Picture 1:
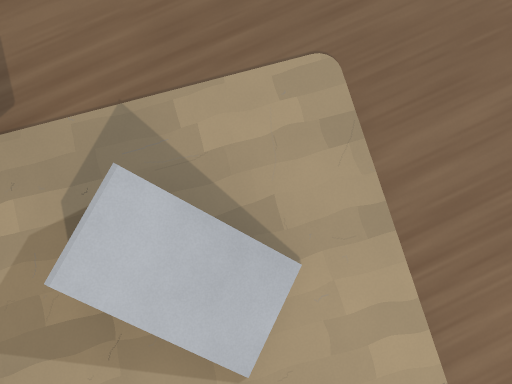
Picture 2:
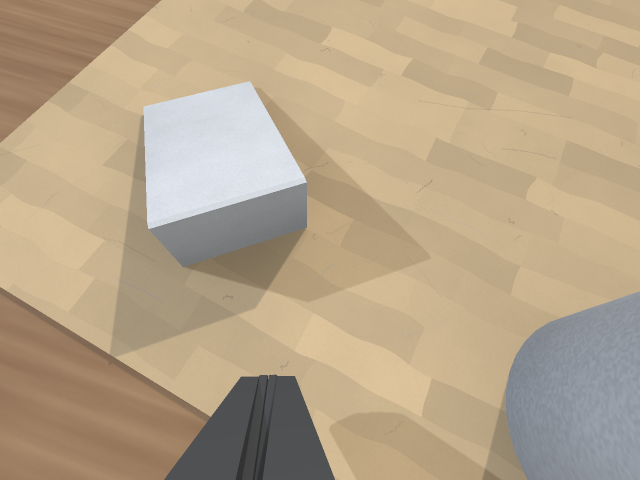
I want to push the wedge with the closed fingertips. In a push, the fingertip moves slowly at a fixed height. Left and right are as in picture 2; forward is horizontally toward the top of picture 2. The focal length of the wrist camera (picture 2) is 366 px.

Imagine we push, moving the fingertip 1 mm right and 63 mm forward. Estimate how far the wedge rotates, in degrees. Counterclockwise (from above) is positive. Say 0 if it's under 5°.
13

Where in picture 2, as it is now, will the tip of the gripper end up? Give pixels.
[282, 185]

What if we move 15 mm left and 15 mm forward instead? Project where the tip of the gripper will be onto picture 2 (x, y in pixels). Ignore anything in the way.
[219, 328]

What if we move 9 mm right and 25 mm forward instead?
[305, 296]

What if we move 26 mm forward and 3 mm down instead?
[274, 293]

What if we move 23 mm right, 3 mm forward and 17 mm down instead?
[349, 381]

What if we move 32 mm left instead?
[146, 387]

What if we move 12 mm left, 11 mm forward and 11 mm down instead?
[235, 351]
